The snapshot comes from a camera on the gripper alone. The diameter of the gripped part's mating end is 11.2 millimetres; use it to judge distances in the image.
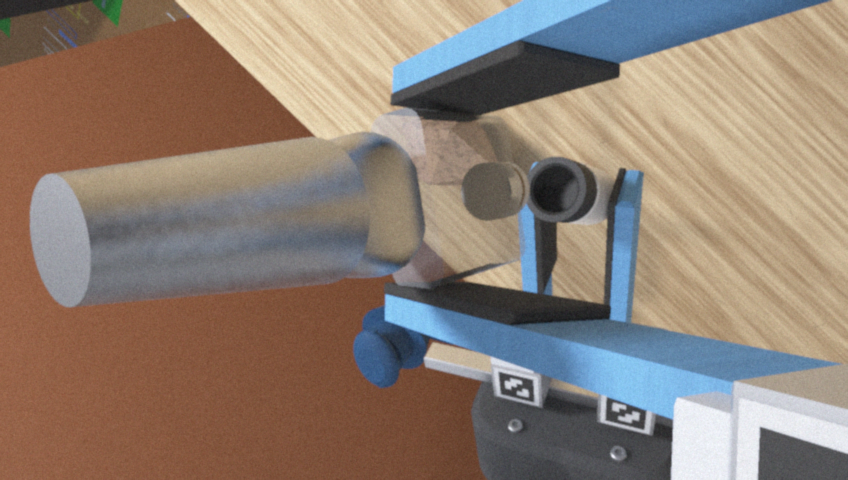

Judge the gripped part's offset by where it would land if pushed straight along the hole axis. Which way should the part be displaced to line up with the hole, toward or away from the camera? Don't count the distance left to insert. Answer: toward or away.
away
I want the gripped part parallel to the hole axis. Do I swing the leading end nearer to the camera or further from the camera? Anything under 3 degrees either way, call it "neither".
neither
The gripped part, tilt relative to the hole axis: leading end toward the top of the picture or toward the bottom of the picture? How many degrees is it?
8 degrees up
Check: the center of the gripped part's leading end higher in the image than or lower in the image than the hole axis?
Lower
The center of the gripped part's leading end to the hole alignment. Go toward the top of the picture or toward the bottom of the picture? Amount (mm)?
1.7 mm up
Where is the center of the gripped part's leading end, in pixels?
[511, 188]
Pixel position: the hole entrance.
[553, 189]
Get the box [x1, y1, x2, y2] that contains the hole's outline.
[532, 165, 576, 212]
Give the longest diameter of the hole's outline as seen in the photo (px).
47
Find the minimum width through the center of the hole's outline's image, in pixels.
44
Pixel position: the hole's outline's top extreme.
[558, 165]
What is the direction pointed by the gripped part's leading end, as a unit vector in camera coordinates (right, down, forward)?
[0.59, -0.12, 0.79]
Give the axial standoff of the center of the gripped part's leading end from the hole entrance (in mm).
26.0
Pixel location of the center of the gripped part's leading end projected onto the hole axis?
[505, 179]
